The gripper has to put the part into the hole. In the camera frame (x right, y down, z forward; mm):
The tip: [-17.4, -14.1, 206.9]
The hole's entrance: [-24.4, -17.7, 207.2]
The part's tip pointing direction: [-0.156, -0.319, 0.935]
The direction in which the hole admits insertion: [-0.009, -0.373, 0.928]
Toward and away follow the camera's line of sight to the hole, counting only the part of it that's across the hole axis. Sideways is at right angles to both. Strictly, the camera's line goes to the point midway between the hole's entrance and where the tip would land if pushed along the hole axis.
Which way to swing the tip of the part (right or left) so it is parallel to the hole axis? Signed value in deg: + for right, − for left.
7

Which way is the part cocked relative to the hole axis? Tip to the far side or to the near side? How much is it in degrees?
far side, 5°

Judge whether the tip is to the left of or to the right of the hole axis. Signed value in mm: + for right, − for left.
8

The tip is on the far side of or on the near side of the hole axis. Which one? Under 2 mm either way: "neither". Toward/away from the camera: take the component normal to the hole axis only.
neither
